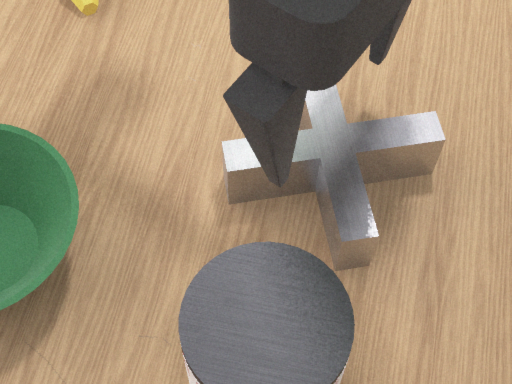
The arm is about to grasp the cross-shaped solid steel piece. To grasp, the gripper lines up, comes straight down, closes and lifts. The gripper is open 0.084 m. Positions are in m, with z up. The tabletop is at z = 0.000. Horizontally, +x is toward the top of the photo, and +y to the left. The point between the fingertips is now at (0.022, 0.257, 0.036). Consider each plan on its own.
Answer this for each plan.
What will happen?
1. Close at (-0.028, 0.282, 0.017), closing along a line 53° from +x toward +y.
It slips out as the fingers close.
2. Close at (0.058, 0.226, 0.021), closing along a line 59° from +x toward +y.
The fingers miss it, and close on air.
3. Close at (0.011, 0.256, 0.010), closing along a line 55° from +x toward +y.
It's held firmly, and lifts cleanly.
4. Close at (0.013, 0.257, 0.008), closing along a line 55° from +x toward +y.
It's held firmly, and lifts cleanly.
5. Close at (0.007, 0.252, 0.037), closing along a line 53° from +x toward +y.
The fingers miss it, and close on air.
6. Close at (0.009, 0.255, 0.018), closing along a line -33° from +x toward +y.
It's held firmly, and lifts cleanly.
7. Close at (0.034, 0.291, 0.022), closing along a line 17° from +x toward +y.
It swings in the fingers, since they grip too far from its center of mass.
